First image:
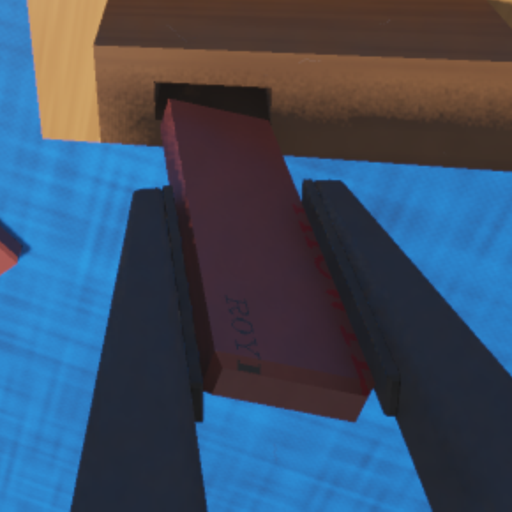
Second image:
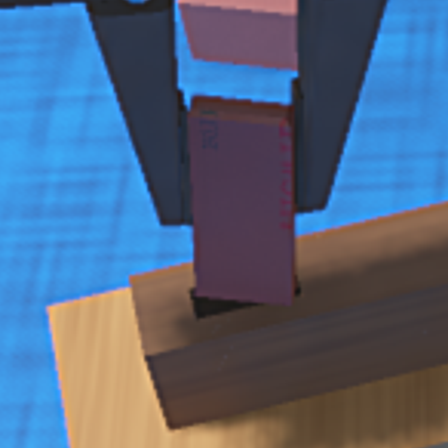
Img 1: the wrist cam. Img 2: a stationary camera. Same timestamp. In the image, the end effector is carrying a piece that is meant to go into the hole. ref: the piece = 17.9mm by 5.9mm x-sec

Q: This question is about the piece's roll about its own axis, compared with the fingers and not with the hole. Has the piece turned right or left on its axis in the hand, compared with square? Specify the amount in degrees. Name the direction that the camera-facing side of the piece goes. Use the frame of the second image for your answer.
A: 18° left
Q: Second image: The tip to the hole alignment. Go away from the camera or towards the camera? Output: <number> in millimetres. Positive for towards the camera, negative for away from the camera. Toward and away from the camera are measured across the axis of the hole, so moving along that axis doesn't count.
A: -2.1
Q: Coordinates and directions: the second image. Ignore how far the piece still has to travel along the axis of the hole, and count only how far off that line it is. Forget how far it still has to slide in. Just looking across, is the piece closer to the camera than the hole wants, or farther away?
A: closer
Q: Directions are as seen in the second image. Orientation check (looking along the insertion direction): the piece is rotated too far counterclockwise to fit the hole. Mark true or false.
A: False
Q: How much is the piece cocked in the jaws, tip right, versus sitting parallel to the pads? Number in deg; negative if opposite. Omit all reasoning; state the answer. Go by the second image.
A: 0
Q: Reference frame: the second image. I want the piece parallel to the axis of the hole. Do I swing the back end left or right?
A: left
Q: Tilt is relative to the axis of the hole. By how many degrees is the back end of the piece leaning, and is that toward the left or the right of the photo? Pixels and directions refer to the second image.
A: 10°, toward the right.
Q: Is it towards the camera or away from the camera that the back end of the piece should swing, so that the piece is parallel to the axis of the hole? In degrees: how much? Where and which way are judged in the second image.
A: 1° towards
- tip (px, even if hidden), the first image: [213, 119]
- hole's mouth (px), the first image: [212, 104]
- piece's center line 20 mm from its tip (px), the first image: [238, 211]
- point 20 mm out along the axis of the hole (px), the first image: [213, 192]
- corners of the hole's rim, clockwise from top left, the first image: [153, 81], [271, 87], [271, 127], [155, 120]
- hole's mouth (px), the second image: [244, 291]
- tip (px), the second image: [246, 293]
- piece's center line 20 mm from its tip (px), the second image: [243, 212]
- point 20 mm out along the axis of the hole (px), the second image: [224, 215]
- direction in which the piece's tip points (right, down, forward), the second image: [-0.09, 0.64, 0.76]
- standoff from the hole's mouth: 1.5 mm
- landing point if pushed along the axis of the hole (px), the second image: [247, 299]
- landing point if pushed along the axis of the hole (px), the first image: [213, 114]
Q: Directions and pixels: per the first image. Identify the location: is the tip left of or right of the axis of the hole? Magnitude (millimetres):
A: 0.1 mm right
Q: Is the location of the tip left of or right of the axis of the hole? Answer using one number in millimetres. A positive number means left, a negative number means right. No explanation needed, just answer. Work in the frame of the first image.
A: -0.1
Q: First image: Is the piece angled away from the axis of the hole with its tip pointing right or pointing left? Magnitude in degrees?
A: 10° left
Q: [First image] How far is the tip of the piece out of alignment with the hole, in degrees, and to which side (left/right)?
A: 10 degrees, left
